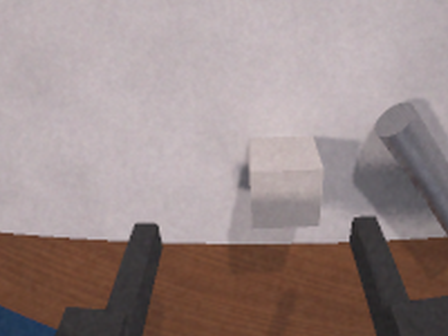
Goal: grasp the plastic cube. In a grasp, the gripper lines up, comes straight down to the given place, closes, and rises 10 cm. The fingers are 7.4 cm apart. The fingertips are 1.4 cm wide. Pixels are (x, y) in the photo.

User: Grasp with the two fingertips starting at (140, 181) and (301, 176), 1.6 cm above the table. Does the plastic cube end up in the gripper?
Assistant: No
